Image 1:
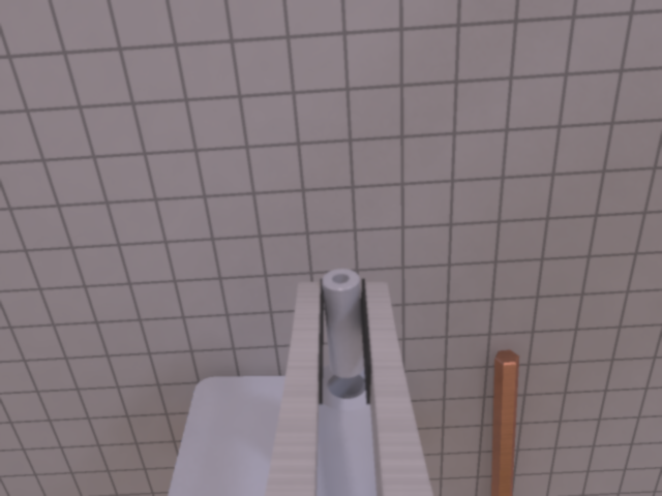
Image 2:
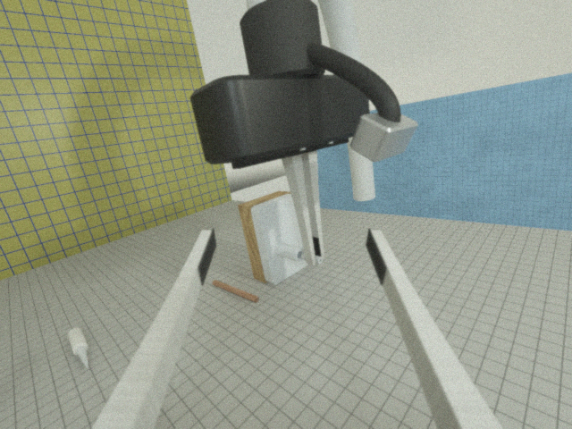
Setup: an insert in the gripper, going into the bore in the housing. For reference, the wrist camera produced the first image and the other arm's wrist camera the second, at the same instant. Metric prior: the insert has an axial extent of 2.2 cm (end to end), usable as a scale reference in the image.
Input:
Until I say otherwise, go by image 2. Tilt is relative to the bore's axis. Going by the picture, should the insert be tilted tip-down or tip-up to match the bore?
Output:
tip-up

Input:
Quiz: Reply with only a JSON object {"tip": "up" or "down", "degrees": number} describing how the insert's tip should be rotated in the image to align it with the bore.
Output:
{"tip": "up", "degrees": 2}

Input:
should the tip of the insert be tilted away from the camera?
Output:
yes

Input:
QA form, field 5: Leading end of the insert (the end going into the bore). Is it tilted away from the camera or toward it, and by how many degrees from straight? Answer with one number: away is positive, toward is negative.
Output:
-3°

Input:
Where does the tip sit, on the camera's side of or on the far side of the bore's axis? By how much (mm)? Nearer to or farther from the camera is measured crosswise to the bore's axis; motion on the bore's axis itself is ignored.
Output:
0 mm
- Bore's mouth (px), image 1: (346, 384)
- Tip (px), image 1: (346, 365)
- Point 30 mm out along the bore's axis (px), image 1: (347, 266)
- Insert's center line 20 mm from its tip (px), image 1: (341, 287)
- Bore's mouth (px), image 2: (299, 254)
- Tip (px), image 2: (303, 256)
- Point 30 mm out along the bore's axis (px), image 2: (321, 261)
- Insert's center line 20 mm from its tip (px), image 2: (318, 260)
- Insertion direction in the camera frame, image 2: [-0.67, -0.10, 0.74]
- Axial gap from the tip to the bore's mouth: 5 mm
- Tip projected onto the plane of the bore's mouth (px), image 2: (299, 255)
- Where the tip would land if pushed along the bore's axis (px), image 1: (346, 384)

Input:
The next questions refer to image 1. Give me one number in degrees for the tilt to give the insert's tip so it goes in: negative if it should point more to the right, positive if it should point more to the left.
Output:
+3°
